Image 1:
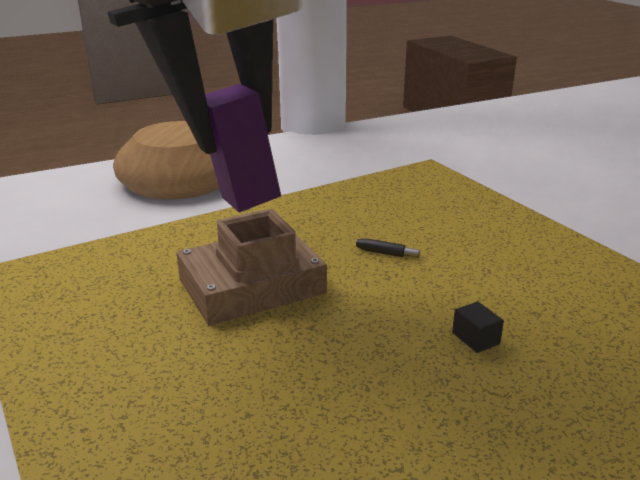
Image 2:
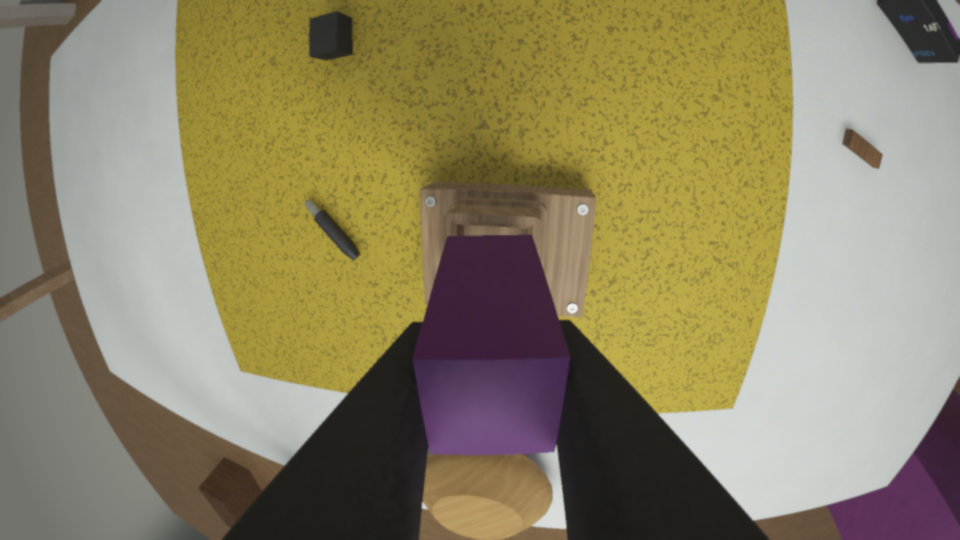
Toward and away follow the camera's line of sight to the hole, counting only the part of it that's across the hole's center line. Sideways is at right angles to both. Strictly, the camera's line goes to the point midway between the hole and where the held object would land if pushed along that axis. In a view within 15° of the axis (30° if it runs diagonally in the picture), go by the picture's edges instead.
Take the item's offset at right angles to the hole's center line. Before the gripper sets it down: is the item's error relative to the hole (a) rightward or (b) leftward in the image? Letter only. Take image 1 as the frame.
b
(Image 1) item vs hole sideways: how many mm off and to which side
1.5 mm, left
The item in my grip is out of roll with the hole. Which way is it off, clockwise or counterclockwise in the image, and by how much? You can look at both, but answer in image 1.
Counterclockwise, by 2°.
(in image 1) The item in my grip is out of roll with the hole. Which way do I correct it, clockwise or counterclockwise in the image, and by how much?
Clockwise, by 2°.
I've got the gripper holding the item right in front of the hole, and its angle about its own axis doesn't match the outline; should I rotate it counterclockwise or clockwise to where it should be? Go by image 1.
Rotate it 2° clockwise.
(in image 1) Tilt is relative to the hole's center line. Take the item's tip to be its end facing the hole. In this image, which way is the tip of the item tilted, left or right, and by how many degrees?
Right, 10 degrees
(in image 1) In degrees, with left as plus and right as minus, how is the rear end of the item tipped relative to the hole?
+10°
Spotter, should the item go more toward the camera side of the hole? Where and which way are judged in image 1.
No
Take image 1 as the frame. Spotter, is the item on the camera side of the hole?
Yes
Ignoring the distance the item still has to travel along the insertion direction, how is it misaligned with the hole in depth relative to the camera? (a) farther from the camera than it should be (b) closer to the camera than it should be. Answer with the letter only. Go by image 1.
b
